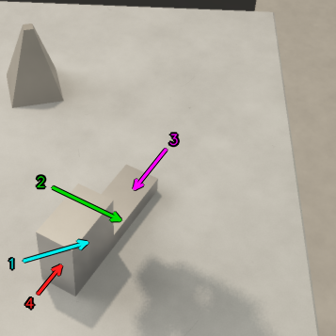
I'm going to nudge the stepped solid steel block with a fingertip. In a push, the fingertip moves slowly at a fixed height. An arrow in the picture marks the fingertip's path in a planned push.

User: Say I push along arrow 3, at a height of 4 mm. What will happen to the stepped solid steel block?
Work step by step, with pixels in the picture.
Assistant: The push goes from (165, 149) to (134, 188).
In the picture, it goes mostly down.
The center of mass is at (88, 230). Projected to the push's height, it's at (89, 245).
The push's line passes through the center of mass.
Pushing down, through the center of mass, slides it with almost no turn.
Answer: It slides along with almost no turn.
